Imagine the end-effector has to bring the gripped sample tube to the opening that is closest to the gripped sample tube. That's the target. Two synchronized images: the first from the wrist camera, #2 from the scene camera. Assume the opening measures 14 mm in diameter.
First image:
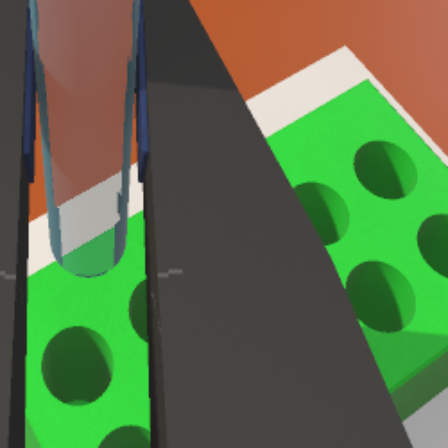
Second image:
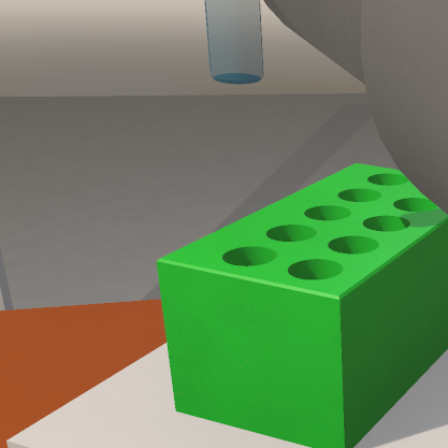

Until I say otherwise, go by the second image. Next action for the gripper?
Swing the gripped sample tube's upper end 3° farther from the camera, pivoting on its tip. Move the gripped sample tube 0.0044 m closer to the camera. Then push it straight in.
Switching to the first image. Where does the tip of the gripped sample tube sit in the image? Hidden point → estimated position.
(88, 239)
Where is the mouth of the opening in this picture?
(77, 364)
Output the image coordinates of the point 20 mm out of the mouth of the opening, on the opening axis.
(76, 324)
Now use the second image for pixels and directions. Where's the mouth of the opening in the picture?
(249, 256)
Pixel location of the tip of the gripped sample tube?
(237, 78)
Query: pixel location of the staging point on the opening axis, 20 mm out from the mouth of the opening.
(244, 183)
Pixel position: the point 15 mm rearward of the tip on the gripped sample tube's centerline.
(233, 15)
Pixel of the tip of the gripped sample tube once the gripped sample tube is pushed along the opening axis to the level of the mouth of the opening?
(251, 249)
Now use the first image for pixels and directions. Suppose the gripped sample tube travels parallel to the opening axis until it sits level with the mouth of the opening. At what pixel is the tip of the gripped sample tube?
(88, 343)
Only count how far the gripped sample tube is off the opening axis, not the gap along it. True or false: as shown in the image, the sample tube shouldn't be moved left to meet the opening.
False
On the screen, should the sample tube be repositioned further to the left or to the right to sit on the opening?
It should be repositioned further to the left.
